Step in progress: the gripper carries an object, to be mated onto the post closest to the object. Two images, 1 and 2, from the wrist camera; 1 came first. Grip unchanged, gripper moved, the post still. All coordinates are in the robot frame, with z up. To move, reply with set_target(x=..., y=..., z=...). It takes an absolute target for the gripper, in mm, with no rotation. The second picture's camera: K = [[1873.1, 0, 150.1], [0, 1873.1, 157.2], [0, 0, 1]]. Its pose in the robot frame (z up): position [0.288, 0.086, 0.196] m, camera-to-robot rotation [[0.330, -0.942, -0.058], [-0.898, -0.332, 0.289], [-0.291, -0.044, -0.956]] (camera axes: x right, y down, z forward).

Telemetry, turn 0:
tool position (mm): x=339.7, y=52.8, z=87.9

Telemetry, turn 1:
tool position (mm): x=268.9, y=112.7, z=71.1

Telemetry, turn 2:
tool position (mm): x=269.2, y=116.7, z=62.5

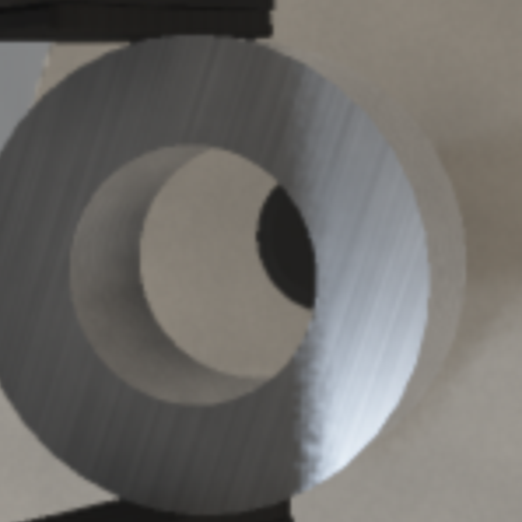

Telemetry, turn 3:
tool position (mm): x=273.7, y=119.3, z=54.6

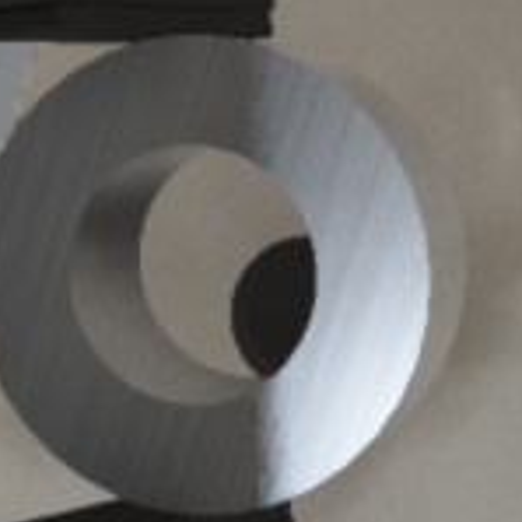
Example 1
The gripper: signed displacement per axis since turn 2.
x=4.5, y=2.6, z=-7.9
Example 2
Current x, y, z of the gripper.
x=273.7, y=119.3, z=54.6
